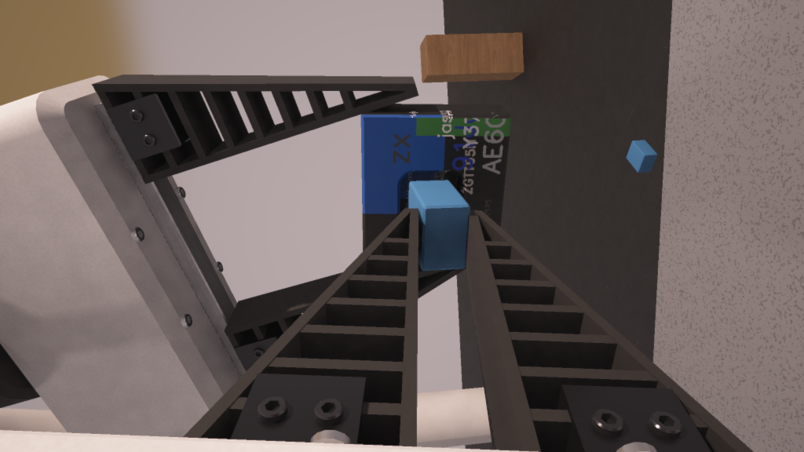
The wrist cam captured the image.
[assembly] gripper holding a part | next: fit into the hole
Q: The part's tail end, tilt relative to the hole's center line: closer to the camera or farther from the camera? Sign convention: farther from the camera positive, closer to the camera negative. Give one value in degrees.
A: -0.7

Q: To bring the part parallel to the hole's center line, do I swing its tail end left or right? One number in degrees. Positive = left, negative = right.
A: 7.0

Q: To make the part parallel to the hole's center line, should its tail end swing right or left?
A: left

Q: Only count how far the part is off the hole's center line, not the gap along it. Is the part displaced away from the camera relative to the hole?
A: No

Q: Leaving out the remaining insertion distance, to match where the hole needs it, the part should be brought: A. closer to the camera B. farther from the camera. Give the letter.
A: B

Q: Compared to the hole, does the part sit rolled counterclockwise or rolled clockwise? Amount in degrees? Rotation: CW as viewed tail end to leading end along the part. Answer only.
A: 0.2° clockwise

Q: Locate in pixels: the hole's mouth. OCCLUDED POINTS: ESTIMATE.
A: (430, 211)

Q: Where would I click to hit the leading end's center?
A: (428, 209)

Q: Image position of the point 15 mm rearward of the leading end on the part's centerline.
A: (438, 226)

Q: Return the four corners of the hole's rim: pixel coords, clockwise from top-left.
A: (400, 172), (464, 173), (459, 248), (399, 248)

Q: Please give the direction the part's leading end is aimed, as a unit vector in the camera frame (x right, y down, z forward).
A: [-0.15, -0.36, 0.92]

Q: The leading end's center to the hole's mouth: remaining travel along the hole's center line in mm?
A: 3.6 mm

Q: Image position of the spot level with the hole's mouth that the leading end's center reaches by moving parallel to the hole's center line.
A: (427, 205)

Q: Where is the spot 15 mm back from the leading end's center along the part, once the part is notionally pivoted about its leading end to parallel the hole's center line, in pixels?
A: (432, 228)

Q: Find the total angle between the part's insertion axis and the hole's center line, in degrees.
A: 7.0

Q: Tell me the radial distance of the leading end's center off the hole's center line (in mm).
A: 2.6
